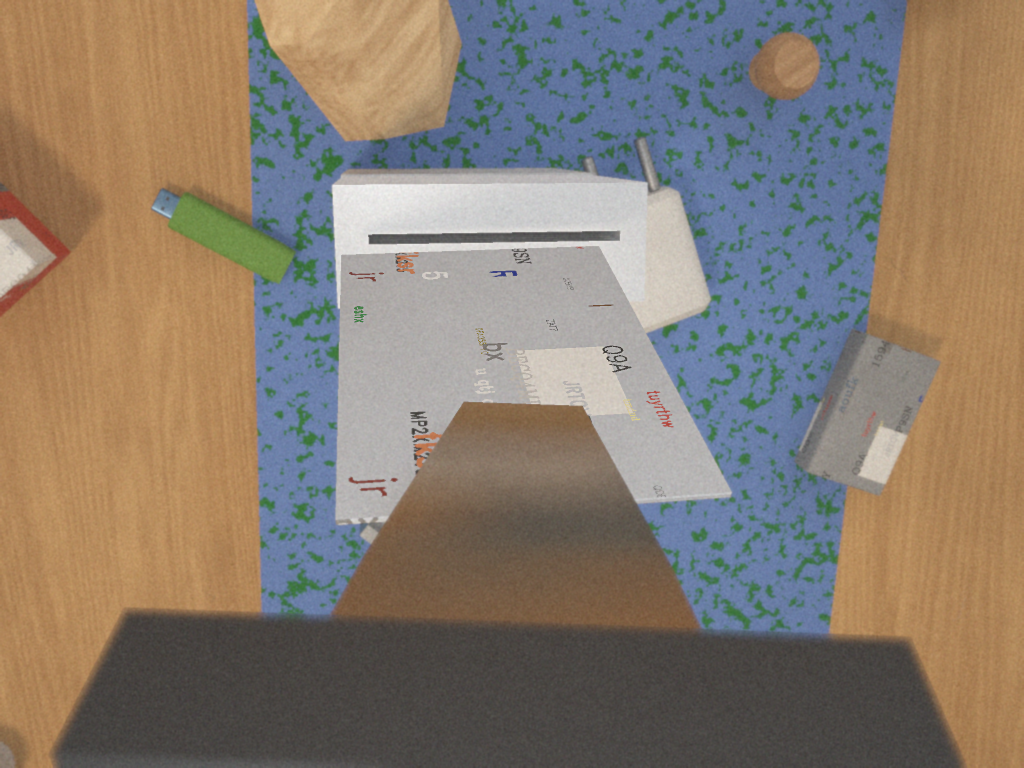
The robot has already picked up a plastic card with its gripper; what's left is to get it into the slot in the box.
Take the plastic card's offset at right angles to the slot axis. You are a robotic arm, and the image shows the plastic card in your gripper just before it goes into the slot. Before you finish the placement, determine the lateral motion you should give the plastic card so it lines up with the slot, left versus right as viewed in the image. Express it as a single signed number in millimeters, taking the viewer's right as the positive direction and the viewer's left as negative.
+6 mm

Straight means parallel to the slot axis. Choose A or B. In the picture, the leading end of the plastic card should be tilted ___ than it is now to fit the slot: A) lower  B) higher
A

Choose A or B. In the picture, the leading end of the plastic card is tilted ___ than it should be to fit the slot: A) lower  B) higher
B

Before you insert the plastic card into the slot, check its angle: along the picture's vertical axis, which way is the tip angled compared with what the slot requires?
Up

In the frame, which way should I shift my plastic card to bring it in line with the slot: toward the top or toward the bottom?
top

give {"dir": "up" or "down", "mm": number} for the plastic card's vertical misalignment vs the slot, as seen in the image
{"dir": "down", "mm": 2}

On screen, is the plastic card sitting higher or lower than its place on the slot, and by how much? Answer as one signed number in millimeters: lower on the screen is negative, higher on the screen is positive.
-2 mm
